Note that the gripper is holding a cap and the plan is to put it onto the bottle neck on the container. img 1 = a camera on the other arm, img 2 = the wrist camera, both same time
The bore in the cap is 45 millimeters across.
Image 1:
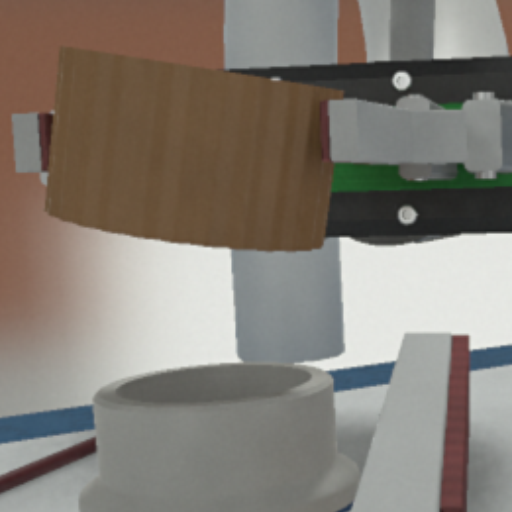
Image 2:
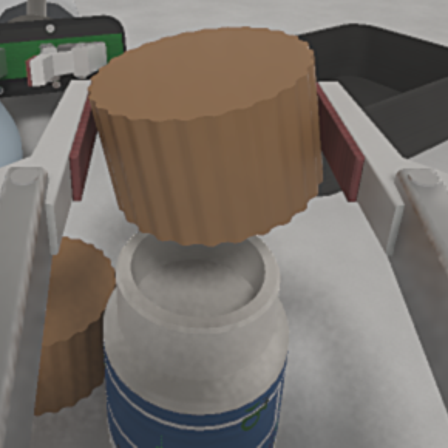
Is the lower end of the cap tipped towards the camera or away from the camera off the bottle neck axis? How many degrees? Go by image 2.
away, 2°
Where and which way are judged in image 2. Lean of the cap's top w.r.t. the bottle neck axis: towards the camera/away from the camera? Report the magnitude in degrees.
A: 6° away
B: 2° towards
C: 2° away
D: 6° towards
B
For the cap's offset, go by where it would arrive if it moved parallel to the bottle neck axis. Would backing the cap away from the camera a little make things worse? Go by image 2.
No
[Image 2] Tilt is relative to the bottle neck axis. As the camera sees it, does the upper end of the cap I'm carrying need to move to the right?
Yes
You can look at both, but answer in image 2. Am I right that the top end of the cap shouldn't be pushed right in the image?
No
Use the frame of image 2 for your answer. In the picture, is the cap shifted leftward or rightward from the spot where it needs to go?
It's shifted rightward.
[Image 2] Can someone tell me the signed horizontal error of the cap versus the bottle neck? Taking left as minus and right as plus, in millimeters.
+3.9 mm
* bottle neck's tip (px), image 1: (215, 382)
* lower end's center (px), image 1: (188, 226)
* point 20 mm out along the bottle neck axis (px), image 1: (207, 278)
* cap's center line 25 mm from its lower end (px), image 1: (203, 93)
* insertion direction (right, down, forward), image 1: [0.04, 0.99, 0.15]
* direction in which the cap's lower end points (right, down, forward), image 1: [-0.15, 0.97, 0.16]
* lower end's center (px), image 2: (216, 173)
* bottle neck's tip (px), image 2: (197, 263)
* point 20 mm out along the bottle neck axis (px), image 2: (200, 202)
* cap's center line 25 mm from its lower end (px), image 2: (200, 83)
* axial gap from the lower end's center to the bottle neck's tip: 29.6 mm
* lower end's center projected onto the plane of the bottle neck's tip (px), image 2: (211, 267)
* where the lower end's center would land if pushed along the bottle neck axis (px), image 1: (199, 381)
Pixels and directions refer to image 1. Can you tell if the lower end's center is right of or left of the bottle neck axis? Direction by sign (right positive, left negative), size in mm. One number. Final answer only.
-2.8
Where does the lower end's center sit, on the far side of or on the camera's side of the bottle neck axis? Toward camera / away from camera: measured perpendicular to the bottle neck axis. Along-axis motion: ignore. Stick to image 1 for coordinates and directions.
far side
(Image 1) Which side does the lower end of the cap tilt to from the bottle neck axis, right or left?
left
